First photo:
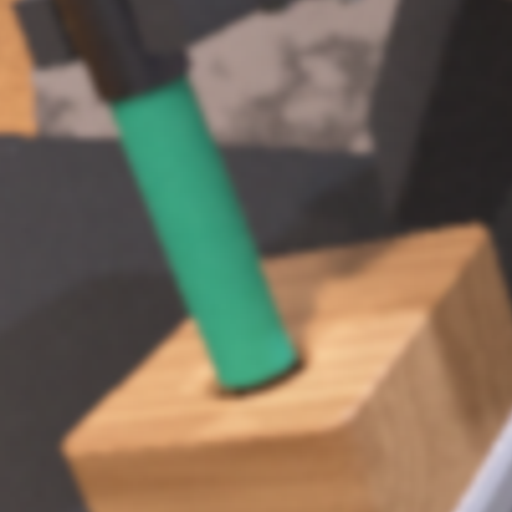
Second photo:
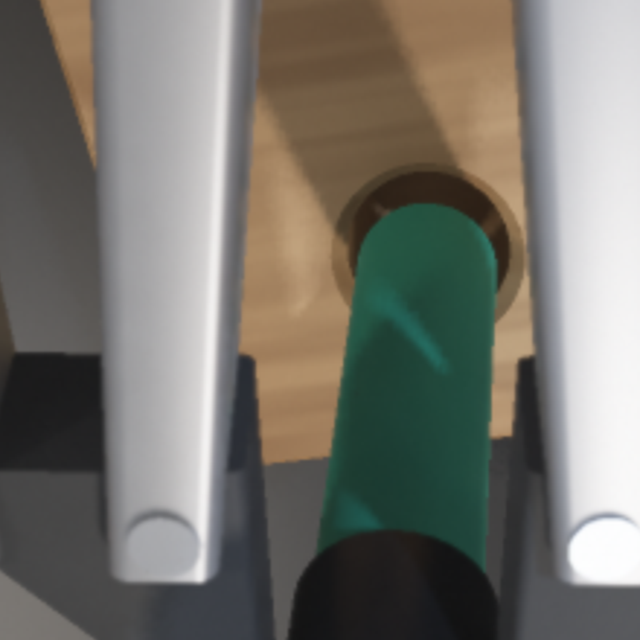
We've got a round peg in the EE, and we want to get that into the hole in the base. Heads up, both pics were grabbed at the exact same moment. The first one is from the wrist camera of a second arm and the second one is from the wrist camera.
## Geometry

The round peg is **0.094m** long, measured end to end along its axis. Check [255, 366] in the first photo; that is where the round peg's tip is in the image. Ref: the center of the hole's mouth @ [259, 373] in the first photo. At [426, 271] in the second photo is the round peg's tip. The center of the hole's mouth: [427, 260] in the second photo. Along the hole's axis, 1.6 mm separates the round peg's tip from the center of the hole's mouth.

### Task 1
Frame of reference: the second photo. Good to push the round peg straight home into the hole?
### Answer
Yes. It's lined up and straight, so push it straight in.
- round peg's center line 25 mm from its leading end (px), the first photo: [206, 238]
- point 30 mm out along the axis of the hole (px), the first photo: [201, 219]
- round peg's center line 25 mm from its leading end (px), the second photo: [414, 410]
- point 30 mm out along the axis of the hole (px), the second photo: [412, 428]
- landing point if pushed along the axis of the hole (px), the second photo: [427, 263]
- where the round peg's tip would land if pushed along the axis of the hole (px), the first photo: [258, 374]

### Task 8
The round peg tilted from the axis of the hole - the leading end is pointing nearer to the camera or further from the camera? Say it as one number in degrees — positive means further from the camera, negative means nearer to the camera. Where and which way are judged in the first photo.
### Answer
0

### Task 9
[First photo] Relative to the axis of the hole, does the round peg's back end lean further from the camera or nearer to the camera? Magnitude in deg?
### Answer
0°
